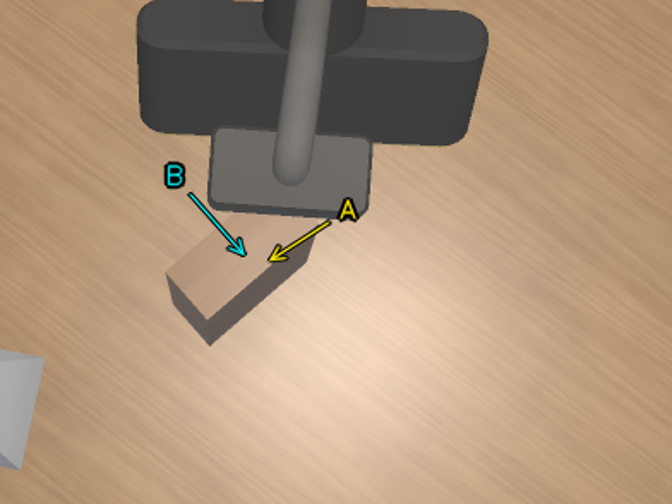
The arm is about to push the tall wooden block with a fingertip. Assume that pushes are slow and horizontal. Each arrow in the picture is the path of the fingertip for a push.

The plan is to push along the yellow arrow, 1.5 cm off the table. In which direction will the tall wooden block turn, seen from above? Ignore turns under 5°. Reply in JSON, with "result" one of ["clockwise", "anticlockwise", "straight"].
{"result": "straight"}

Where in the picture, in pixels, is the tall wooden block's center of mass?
(241, 266)

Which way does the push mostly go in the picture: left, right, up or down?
left

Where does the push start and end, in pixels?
From (328, 222) to (270, 259)
